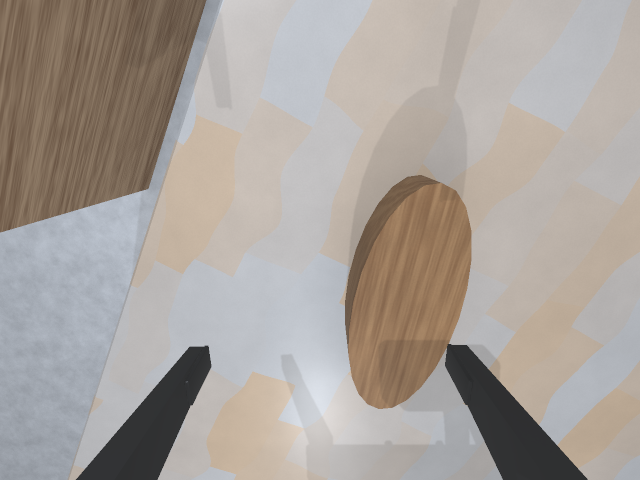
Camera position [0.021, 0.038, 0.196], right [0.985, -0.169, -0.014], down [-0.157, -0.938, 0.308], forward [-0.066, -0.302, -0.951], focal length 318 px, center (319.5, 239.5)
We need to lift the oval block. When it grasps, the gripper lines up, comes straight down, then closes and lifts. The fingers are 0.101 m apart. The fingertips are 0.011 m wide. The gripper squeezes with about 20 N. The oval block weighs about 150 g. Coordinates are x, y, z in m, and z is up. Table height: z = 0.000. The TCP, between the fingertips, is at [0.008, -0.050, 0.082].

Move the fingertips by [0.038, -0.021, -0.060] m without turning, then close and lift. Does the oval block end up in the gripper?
Yes.

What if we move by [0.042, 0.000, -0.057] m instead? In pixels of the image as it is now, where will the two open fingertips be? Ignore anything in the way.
[310, 283] and [481, 282]

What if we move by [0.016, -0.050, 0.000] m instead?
[270, 438] and [485, 438]

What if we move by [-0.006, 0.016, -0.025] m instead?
[206, 297] and [412, 295]

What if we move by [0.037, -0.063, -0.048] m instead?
[321, 380] and [483, 379]

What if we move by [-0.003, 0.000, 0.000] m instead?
[203, 356] and [438, 355]

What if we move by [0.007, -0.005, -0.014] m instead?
[236, 343] and [449, 342]

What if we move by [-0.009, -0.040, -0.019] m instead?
[227, 396] and [419, 395]

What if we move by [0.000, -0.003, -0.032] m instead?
[232, 320] and [423, 319]
